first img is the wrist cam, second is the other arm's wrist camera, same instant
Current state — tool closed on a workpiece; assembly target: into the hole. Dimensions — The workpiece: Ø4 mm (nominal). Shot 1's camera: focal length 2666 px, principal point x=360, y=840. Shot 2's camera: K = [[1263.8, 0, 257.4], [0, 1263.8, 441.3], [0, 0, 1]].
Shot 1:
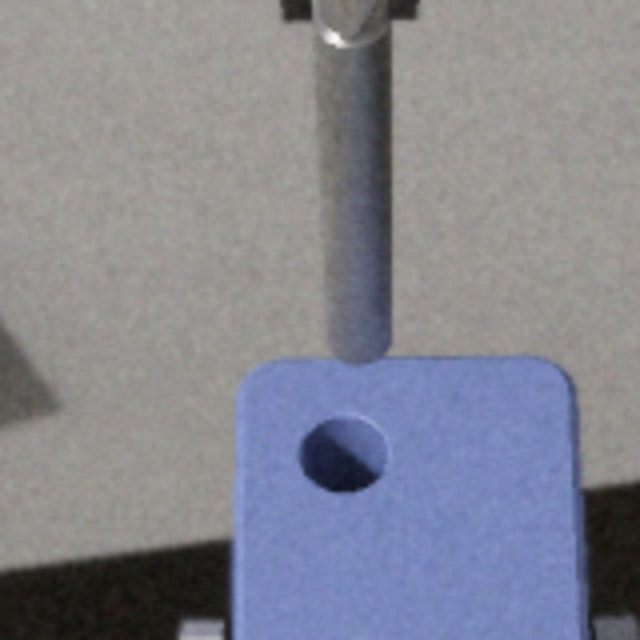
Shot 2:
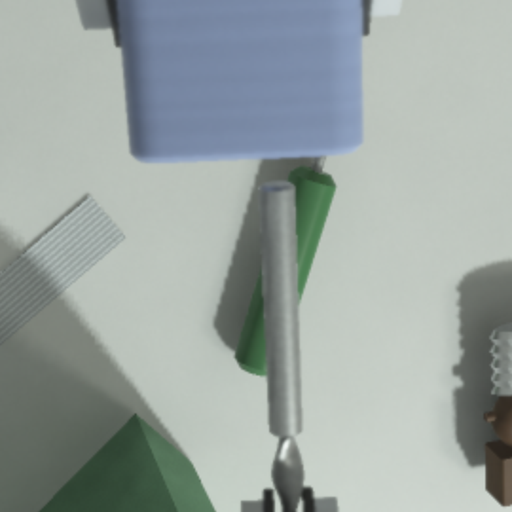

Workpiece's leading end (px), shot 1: x=359, y=340
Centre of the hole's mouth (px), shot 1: x=344, y=452
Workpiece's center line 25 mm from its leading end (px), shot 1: x=352, y=66
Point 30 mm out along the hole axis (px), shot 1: x=334, y=149
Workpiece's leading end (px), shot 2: x=276, y=183
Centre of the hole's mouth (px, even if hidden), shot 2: x=283, y=120
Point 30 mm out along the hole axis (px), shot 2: x=293, y=390
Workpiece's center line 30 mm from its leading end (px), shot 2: x=286, y=438
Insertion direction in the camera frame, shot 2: [-0.04, -0.92, -0.39]
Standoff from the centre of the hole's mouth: 7 mm
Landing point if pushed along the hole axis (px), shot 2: x=273, y=115
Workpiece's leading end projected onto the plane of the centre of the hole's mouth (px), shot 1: x=360, y=405
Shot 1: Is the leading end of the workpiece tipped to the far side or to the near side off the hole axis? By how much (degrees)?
0 degrees
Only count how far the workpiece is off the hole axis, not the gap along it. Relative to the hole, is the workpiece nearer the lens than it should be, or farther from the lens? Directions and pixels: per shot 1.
Farther
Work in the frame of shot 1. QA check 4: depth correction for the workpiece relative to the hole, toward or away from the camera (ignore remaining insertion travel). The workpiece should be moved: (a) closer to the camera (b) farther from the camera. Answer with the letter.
a
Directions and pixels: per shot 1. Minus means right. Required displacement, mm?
1 mm
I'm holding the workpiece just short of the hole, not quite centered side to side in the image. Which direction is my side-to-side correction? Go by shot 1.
Leftward.
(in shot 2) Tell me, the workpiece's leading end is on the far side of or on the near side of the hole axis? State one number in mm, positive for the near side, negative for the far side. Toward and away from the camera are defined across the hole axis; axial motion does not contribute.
-3
